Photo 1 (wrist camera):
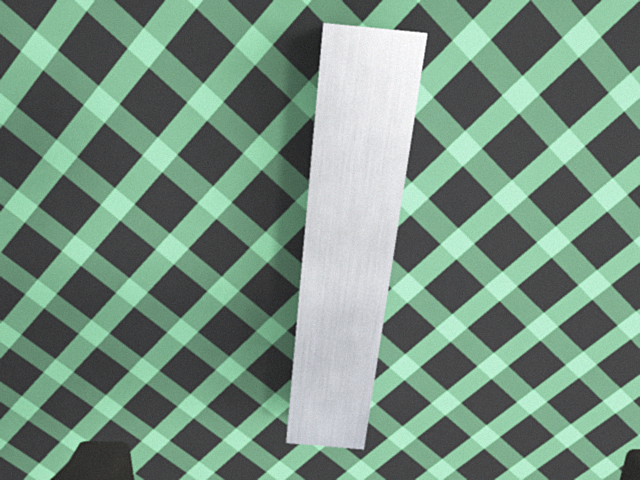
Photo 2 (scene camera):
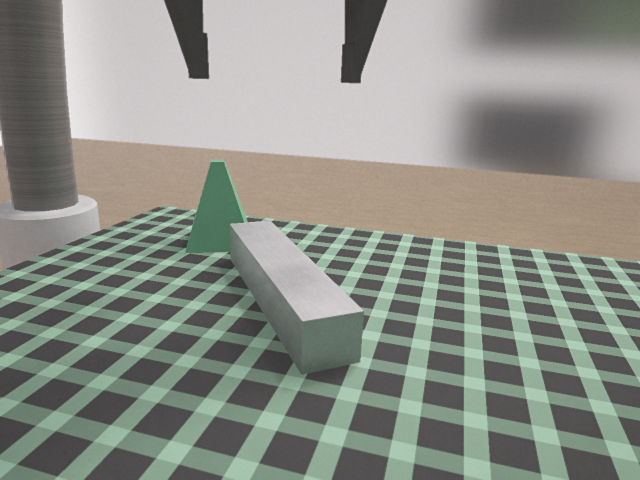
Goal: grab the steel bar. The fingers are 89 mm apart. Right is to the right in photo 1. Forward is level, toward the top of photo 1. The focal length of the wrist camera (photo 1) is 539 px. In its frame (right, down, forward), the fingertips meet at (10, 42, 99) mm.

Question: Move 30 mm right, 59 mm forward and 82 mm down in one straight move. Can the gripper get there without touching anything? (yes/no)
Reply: yes

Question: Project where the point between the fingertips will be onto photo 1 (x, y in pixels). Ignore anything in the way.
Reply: (464, 95)

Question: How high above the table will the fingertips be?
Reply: 61 mm

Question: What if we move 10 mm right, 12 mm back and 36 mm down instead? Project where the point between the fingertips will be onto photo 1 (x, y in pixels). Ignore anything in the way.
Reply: (401, 401)

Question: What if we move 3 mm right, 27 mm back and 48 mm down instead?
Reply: (369, 417)

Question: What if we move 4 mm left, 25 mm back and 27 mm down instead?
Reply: (344, 468)

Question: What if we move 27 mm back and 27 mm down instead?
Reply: (362, 474)

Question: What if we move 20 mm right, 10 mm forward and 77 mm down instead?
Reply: (421, 259)
